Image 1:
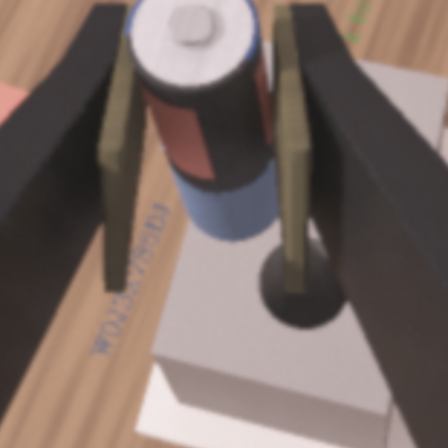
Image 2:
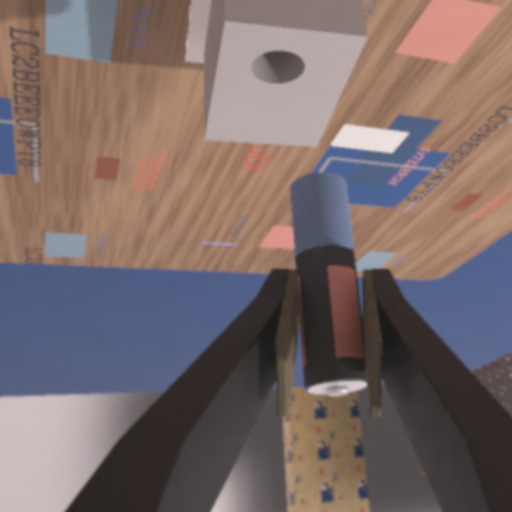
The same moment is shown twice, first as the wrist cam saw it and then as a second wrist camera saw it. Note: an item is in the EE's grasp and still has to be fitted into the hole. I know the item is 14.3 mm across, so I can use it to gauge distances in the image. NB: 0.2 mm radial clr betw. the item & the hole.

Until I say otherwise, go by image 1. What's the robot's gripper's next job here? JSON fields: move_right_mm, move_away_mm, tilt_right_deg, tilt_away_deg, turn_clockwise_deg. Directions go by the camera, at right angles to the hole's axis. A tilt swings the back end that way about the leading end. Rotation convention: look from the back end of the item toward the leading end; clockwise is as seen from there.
{"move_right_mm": 7.7, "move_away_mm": -3.1, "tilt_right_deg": 0, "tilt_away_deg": 1, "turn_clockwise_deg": 0}
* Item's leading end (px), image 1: (234,191)
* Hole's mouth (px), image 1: (304,282)
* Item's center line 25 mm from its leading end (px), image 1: (216,120)
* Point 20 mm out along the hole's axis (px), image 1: (299,241)
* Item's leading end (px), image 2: (318,185)
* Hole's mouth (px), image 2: (278,67)
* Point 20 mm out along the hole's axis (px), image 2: (282,129)
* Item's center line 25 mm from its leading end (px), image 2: (326,278)
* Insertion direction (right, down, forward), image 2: [-0.09, -0.89, 0.45]
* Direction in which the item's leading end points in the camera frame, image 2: [-0.10, -0.88, 0.46]
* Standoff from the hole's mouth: 36 mm
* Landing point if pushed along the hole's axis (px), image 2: (307,69)
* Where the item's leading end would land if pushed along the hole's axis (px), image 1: (253,272)
